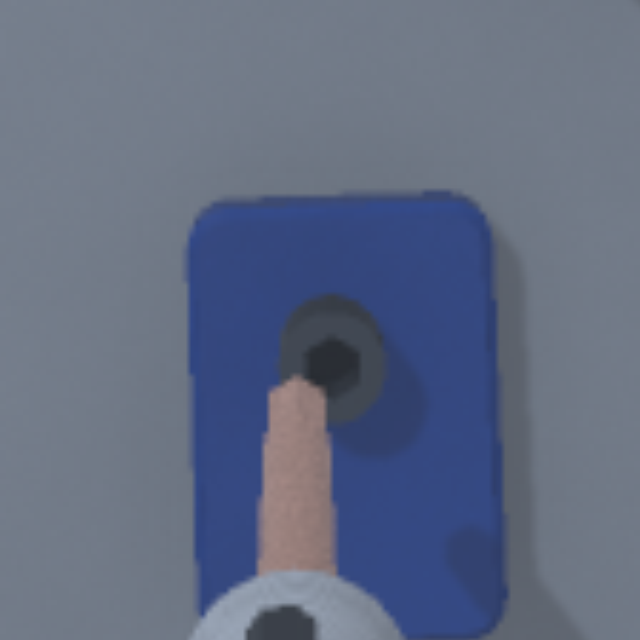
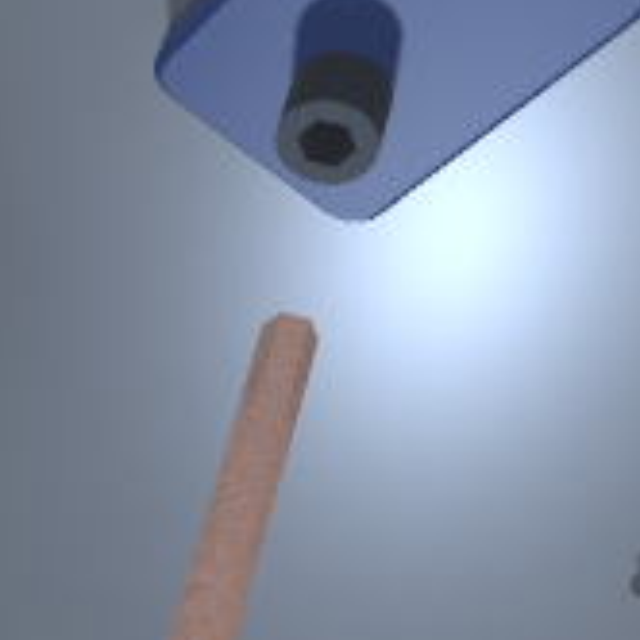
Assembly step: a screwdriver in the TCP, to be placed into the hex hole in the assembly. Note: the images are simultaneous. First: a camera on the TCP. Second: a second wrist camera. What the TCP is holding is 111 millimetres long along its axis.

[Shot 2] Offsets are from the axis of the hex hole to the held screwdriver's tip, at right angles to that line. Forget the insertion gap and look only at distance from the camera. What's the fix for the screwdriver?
Move it toward the camera.
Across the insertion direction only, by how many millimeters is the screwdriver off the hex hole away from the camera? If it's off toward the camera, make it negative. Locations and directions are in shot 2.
+3.1 mm
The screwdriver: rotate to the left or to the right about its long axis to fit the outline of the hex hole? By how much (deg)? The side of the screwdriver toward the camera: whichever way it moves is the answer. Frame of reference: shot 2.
2° left
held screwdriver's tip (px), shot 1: [297, 406]
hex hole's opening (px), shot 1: [332, 368]
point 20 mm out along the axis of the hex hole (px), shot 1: [336, 438]
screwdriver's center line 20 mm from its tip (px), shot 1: [297, 490]
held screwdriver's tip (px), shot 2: [291, 330]
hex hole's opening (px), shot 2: [326, 143]
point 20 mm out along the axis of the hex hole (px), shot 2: [276, 311]
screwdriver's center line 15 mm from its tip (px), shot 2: [250, 472]
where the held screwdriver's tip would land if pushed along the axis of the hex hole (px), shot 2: [335, 175]
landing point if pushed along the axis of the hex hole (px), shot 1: [297, 344]
